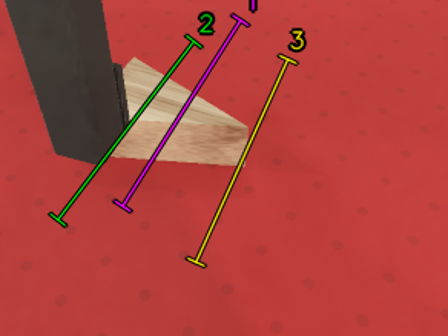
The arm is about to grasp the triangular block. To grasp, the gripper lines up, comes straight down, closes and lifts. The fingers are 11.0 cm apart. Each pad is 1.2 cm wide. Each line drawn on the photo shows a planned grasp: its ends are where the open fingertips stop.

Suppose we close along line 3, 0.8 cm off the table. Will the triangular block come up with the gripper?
Yes
